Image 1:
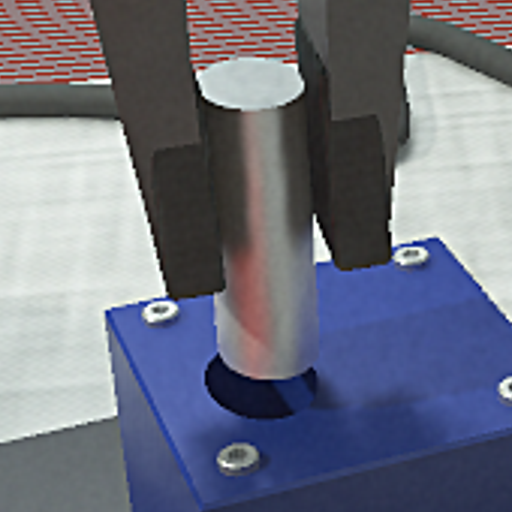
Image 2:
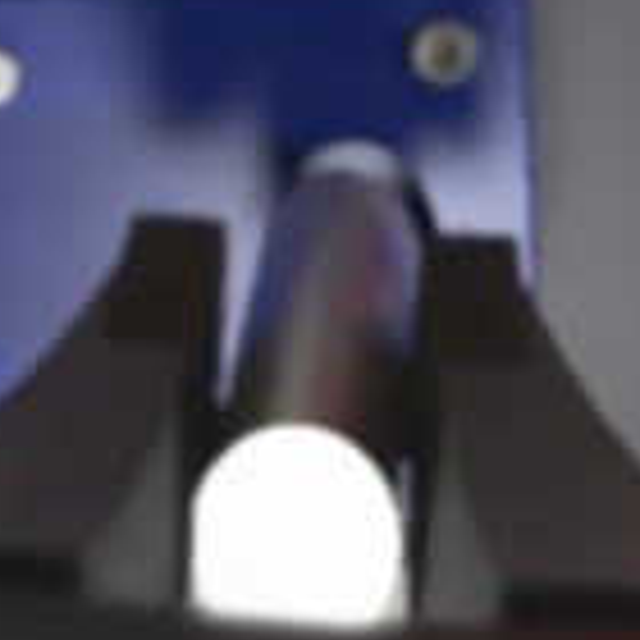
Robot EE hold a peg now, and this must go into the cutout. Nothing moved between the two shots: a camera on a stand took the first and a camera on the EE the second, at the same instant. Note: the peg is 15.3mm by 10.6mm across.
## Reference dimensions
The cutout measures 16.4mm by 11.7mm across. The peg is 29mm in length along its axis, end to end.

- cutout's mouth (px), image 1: [261, 379]
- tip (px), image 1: [268, 345]
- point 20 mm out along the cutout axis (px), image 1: [244, 211]
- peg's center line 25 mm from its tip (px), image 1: [253, 123]
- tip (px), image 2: [338, 272]
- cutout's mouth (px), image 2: [356, 255]
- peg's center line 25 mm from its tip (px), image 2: [301, 500]
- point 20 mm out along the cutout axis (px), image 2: [344, 408]
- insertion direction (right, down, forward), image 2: [0.11, -0.25, 0.96]
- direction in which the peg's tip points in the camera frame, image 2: [0.15, -0.30, 0.94]
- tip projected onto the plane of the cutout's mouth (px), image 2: [341, 241]
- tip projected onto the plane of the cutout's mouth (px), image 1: [272, 382]

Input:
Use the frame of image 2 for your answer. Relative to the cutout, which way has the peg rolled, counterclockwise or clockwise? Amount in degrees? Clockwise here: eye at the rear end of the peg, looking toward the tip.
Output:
clockwise, 7°

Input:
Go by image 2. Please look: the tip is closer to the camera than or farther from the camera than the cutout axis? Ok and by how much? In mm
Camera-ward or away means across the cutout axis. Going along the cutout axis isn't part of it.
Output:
closer, 0.9 mm

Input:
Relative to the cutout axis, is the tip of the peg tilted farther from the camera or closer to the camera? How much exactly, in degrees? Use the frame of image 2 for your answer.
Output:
closer, 3°

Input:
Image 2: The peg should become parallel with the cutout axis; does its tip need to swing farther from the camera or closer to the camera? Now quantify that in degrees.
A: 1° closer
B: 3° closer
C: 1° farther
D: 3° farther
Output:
D

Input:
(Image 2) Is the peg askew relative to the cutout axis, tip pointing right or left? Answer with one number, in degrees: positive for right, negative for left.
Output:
2

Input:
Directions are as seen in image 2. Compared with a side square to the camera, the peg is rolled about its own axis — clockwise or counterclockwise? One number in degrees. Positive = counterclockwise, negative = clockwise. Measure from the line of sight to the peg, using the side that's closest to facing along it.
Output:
4
